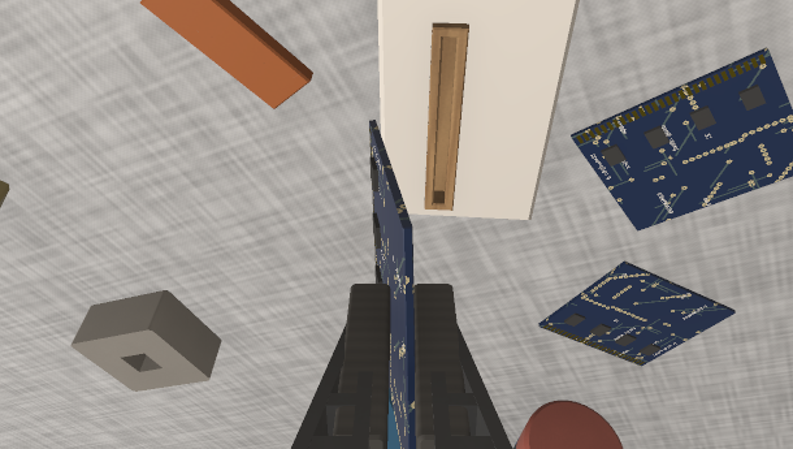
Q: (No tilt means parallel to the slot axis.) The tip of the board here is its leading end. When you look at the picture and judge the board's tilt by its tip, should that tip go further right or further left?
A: The tip should go further right.
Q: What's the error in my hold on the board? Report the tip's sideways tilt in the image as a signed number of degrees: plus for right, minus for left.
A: -11°
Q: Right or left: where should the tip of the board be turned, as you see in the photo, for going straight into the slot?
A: right
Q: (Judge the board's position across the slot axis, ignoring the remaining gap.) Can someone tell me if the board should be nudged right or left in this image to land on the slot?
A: It should be nudged right.
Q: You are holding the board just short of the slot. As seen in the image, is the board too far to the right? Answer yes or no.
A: No
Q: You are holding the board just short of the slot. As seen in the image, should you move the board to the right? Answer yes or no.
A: Yes
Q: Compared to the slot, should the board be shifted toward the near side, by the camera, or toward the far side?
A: Toward the near side, 9.2 mm.
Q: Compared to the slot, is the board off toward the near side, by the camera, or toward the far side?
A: Toward the far side, 9.2 mm.
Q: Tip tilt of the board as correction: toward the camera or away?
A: As correction, the tip should be tilted 22° toward the camera.
